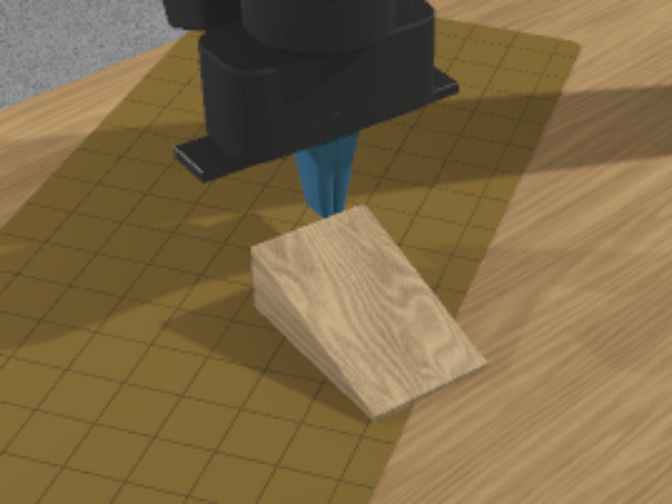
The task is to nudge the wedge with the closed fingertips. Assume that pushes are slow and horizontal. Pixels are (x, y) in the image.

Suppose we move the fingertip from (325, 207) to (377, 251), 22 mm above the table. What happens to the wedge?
It slides, and turns clockwise by about 20° (seen from above).
